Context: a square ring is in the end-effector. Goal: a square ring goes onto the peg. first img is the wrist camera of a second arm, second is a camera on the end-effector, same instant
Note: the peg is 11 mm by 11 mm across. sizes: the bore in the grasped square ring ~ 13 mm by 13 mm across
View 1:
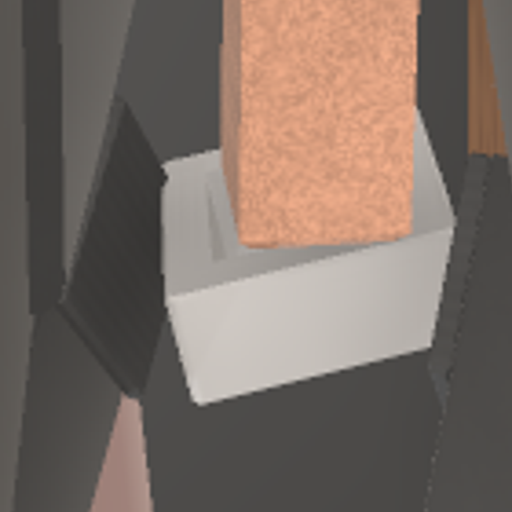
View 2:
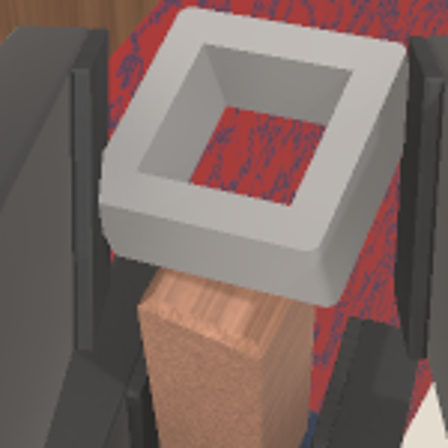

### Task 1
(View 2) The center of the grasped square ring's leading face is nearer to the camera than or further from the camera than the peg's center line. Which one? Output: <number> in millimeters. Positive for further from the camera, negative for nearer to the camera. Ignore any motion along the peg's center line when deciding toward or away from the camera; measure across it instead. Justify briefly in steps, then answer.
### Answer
View 2: leading end at (267, 182), peg at (228, 272)
View 1: leading end at (298, 192), peg at (312, 211)
Let g be the gap along the axis, d the offset away from view 2's camera, and s the offset to the right in view 2
s ≈ 3.3 mm
In view 2 it looks 7.1 mm out along the axis: 0.46 g + 0.89 d - 0.03 s = 7.1
In view 1 it looks -1.3 mm out along the axis: 0.89 g - 0.44 d - 0.14 s = -1.3
Solving: g = 2.4 mm, d = 6.8 mm
So: 6.8
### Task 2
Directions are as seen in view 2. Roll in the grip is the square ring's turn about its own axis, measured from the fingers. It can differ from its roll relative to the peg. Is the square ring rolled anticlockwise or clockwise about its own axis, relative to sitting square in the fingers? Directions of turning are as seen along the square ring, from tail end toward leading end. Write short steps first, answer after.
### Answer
Across its leading end, its midline runs from (159, 158) to (381, 206)
Square in the fingers, that would run from (149, 195) to (388, 168)
So it's rolled about 22° clockwise
So: clockwise
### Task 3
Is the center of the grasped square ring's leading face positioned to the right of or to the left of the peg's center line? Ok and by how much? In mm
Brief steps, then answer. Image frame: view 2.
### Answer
Leading end at (267, 182), peg at (228, 272)
Gap along the axis ≈ 2.5 mm
Pushed straight on, it lands at (267, 197)
Its miss has a component of 40.1 px to the right
Scale that way ≈ 12.31 px/mm
Offset = 40.1 / 12.31 = 3.3 mm
So: right, 3.3 mm
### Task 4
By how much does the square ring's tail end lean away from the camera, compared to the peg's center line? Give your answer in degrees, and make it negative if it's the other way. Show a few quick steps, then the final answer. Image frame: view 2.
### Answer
Leading end at (267, 182)
10 mm back along its center line: (239, 105)
If it were straight, that would be at (267, 114)
The difference has a component of 11.4 px further from the camera
At about 11.12 px/mm, that's 11.4 / 11.12 = 1.0 mm
Its tail end leans asin(1.0 / 10) = 6° that way, so its leading end points nearer to the camera
So: 6
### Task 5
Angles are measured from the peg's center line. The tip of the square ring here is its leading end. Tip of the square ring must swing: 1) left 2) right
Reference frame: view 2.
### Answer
1
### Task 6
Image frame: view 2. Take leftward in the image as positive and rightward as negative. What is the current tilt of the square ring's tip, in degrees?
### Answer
-12°
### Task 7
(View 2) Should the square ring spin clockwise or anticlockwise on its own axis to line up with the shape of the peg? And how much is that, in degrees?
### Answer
clockwise, 3°
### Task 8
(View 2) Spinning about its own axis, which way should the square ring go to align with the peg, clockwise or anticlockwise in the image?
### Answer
It should go clockwise.
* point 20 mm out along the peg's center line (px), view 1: (308, 477)
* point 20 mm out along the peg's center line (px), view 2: (222, 139)
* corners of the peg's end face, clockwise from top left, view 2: (203, 206), (304, 248), (255, 341), (151, 296)
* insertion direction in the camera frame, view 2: [0.01, 0.48, 0.88]
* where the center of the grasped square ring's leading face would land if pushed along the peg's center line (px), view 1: (299, 160)
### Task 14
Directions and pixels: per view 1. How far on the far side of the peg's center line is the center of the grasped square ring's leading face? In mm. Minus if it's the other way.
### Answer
7.5
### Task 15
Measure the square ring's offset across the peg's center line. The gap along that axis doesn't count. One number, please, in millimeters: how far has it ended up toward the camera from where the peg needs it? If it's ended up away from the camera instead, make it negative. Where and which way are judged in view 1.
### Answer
-7.5 mm
